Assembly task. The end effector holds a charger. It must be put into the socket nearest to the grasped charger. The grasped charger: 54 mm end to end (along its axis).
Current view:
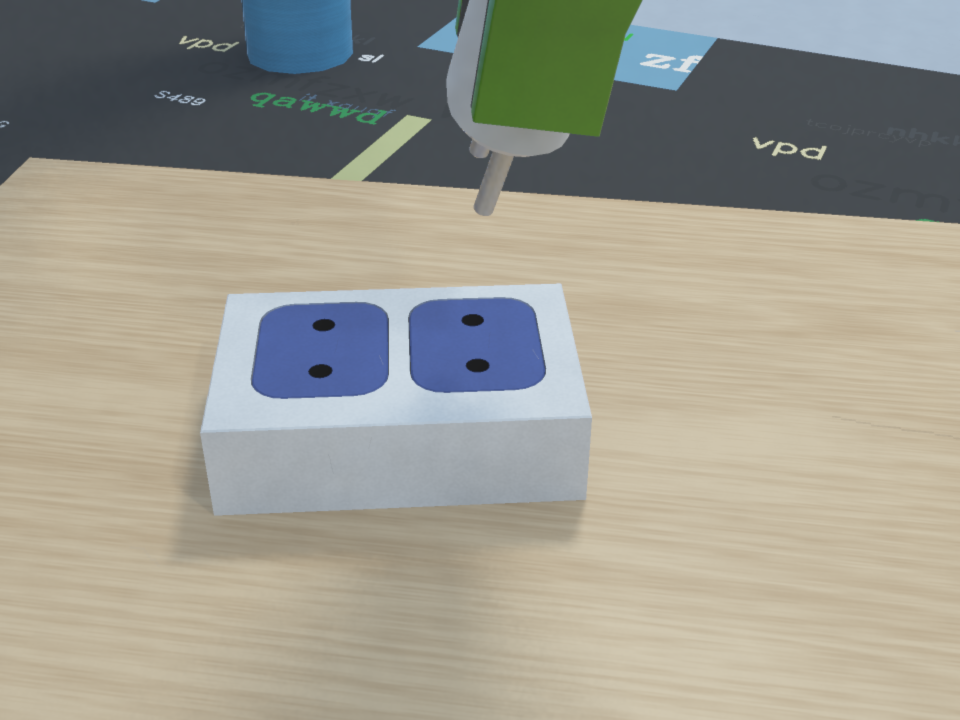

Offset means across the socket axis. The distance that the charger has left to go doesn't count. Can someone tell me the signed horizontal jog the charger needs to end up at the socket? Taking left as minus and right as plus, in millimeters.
-1 mm

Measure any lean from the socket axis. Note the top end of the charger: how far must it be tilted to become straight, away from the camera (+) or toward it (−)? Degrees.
13°

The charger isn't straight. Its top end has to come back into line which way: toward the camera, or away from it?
away

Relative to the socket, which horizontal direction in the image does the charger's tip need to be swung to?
Right

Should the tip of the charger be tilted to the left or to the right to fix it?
The tip should be tilted to the right.

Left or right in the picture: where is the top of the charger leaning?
Right
